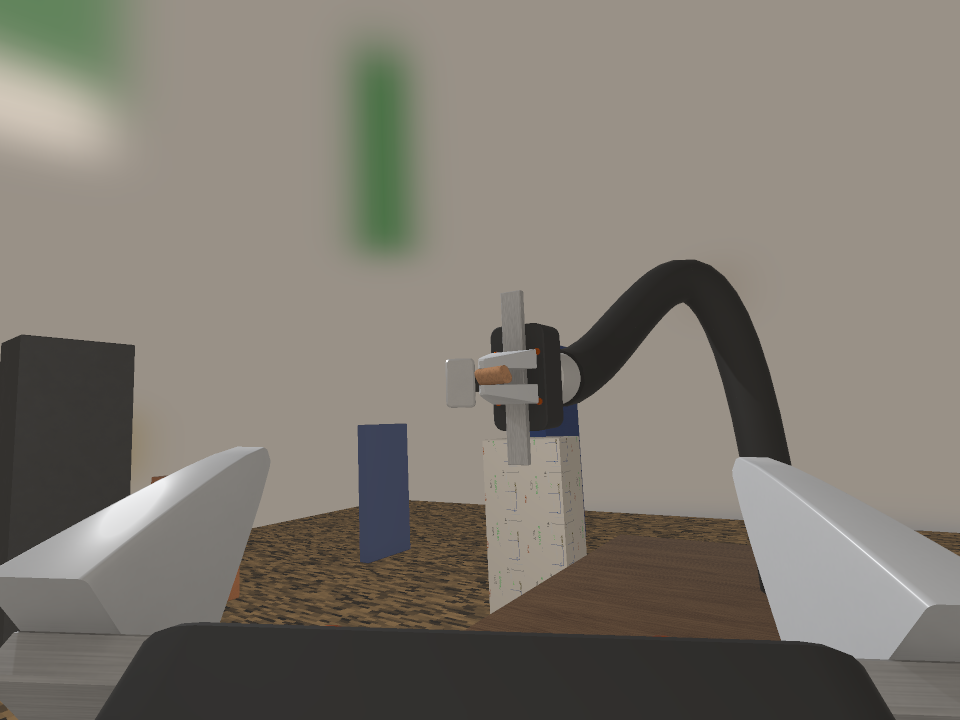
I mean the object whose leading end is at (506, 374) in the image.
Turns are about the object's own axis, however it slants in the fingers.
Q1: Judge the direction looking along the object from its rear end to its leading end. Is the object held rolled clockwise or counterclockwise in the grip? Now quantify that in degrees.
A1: 25° clockwise
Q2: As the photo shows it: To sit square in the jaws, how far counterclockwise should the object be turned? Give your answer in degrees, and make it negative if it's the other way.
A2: -25
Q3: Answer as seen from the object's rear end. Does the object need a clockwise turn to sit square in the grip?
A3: no
